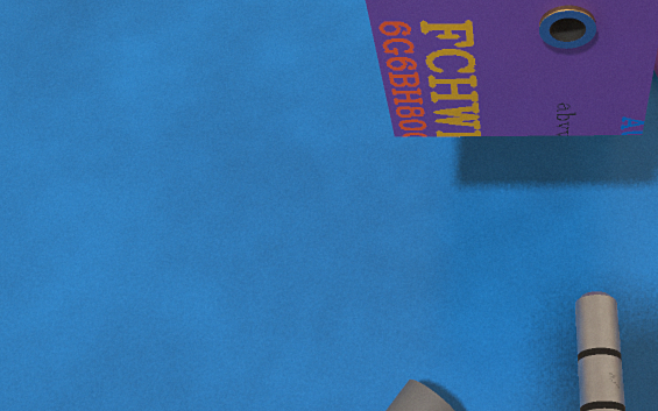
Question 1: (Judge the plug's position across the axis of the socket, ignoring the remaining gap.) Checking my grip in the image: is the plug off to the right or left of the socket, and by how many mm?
Right, 2 mm
